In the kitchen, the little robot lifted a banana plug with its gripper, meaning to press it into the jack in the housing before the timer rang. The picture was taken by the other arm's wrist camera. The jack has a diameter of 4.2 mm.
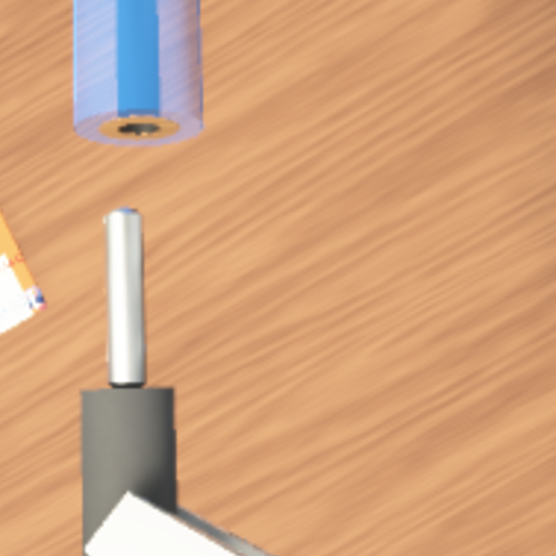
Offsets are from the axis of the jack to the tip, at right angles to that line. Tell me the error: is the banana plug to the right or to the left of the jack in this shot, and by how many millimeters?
To the left, 2 millimeters

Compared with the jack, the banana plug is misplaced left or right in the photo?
Left

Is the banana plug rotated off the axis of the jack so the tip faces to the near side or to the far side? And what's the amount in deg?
near side, 3°

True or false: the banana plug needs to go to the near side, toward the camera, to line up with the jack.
True

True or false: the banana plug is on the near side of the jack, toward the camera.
False

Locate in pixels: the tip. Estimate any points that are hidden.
(123, 210)

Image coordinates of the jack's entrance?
(139, 128)

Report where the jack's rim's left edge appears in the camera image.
(117, 128)

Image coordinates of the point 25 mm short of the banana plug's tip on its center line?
(129, 460)

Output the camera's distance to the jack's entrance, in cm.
11.1 cm

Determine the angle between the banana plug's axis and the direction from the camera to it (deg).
80°

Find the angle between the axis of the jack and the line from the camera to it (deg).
73°

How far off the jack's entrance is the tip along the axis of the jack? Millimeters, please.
7 mm

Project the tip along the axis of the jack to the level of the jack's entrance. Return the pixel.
(122, 144)
